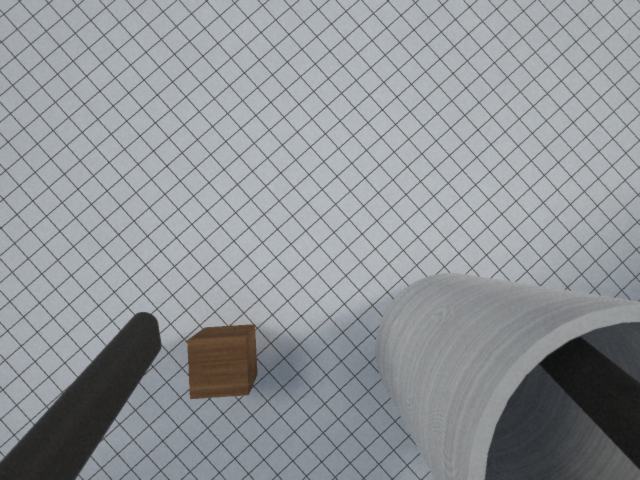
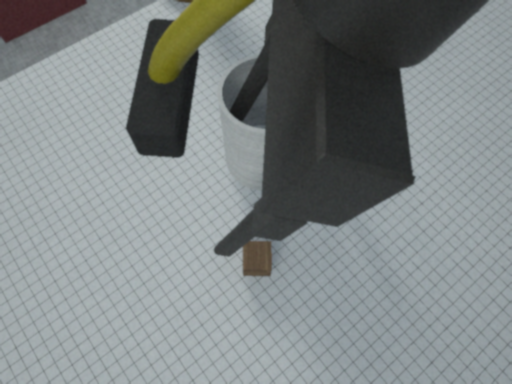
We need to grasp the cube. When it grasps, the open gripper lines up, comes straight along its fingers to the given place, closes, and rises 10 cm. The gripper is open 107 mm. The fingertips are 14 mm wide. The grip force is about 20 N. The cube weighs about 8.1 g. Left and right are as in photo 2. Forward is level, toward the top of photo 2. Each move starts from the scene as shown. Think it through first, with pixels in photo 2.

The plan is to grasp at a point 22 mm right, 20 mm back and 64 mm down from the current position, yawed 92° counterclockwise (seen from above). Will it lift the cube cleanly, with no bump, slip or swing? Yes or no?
Open fingertips: [197, 229] and [317, 232]
Their height above the table: 0 mm
Way in: a finger hits the table at [194, 223].
Answer: No

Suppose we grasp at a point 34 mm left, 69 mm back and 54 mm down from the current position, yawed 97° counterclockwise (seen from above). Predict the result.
Open fingertips: [123, 287] and [254, 278]
Their height above the table: 10 mm
Way in: a finger hits the cube at [258, 260].
Answer: A finger hits the cube on the way in.

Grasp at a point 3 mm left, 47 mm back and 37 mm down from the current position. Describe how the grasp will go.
Open fingertips: [221, 320] and [233, 190]
Their height above the table: 27 mm
Way in: clear.
Between the pads: nothing. They close 5 mm to the side of it.
Answer: The fingers miss it, and close on air.

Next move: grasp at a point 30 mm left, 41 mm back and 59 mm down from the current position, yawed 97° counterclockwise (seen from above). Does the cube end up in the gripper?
Open fingertips: [135, 255] and [259, 247]
Their height above the table: 6 mm
Way in: a finger hits the cube at [264, 241].
Answer: No
